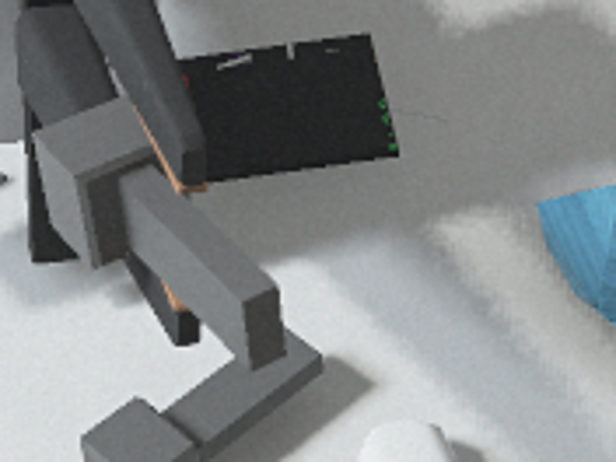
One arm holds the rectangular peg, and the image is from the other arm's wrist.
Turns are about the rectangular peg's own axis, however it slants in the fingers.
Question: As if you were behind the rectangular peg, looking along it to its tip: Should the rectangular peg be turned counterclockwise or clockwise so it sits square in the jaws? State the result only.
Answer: Counterclockwise
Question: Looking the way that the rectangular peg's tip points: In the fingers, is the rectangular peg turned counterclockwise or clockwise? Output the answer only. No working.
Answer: Clockwise
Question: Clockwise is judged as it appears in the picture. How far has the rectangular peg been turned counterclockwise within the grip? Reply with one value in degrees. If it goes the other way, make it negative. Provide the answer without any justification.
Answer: 10
